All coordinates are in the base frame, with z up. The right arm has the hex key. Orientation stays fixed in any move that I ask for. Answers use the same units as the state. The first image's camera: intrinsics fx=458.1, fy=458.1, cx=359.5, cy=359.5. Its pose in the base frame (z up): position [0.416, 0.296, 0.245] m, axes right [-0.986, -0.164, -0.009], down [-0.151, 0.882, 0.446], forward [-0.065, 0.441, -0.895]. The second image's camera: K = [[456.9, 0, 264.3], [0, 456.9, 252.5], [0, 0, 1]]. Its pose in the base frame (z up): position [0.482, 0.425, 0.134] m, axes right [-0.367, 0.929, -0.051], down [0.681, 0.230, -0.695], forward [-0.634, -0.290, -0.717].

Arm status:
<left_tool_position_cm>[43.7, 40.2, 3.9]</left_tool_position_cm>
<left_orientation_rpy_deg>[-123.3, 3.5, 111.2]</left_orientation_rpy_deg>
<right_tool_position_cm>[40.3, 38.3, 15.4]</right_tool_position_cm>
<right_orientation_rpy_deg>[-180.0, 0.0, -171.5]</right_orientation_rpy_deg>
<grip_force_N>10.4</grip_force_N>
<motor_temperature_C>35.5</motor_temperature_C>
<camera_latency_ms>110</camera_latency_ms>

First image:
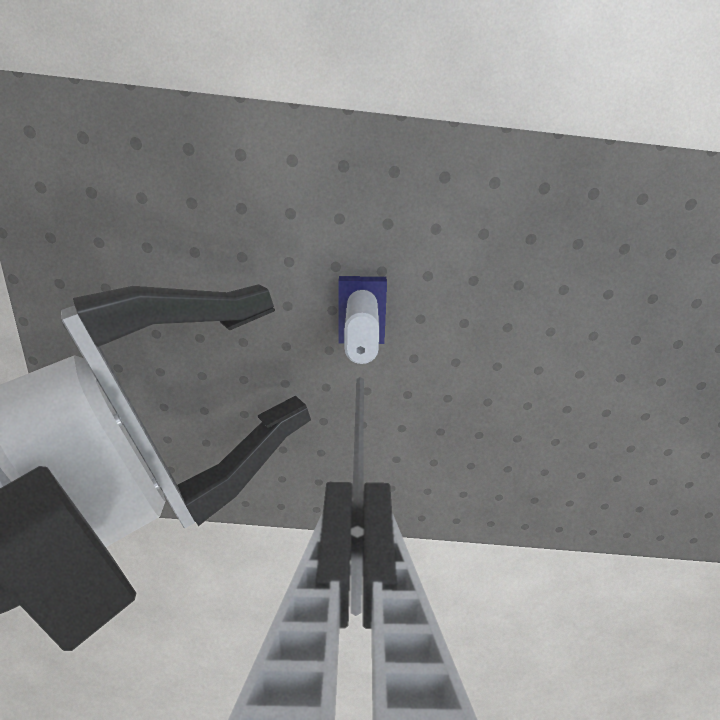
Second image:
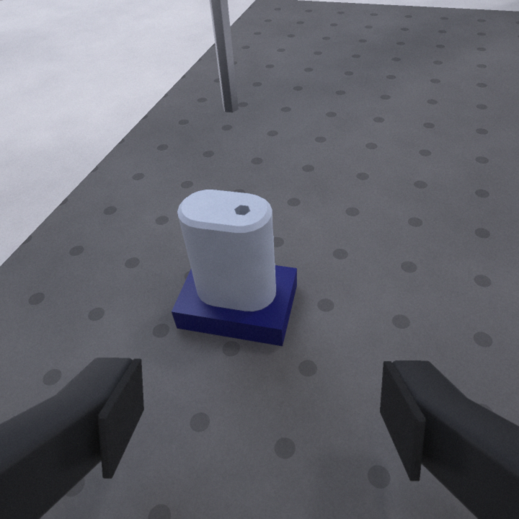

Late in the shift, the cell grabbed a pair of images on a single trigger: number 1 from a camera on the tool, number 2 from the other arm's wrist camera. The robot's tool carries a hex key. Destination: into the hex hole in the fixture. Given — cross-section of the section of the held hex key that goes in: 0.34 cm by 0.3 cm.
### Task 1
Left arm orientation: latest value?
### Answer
[-123.3, 3.5, 111.2]

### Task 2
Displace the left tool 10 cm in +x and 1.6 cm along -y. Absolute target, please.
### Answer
[53.7, 38.6, 3.9]
